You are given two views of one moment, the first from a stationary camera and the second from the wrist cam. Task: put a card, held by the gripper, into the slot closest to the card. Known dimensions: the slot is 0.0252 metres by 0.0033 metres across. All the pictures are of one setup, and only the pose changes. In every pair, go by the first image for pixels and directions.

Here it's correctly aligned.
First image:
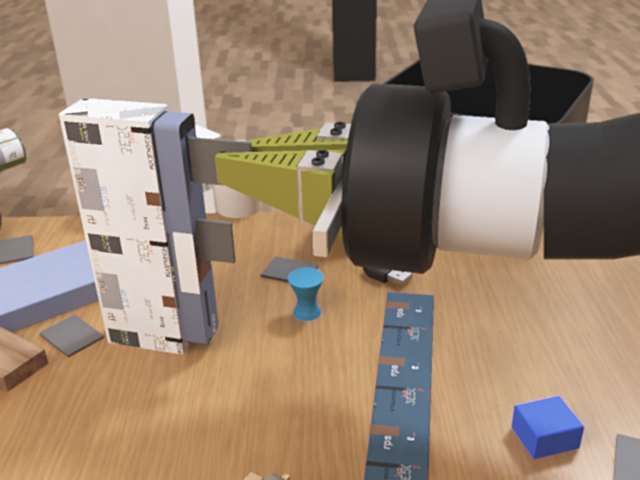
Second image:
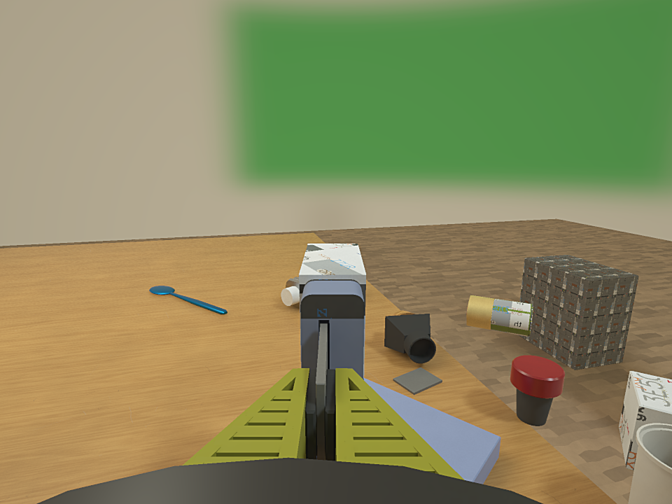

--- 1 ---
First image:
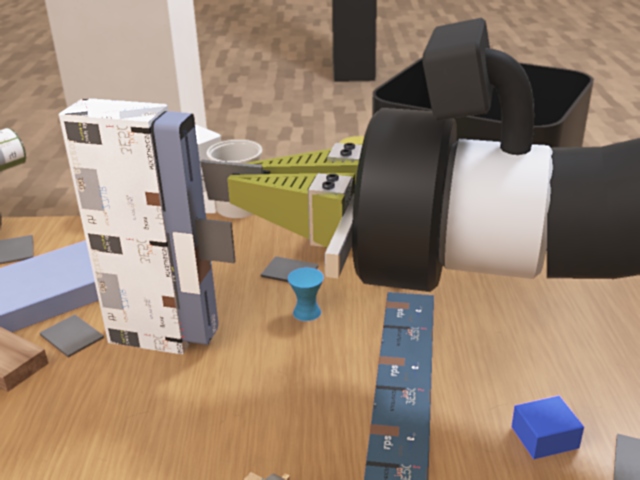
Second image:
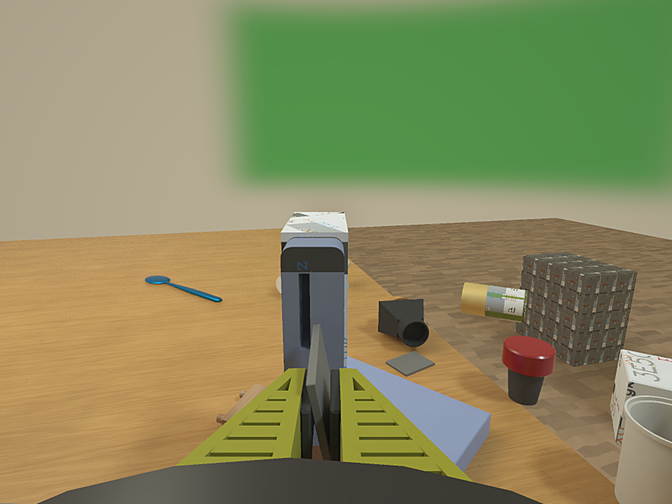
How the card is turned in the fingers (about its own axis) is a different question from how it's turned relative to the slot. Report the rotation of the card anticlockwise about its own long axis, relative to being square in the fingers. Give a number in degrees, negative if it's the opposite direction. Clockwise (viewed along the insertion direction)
+10

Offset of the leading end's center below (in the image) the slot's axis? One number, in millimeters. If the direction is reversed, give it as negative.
+9.5
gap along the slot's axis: 4.4 mm
